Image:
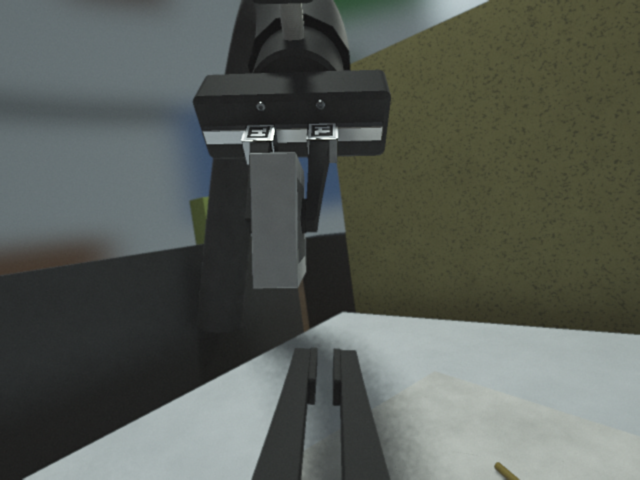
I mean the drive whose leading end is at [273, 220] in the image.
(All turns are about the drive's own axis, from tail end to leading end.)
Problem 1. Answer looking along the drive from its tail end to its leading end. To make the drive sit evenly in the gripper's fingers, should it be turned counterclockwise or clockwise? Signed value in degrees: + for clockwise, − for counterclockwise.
0
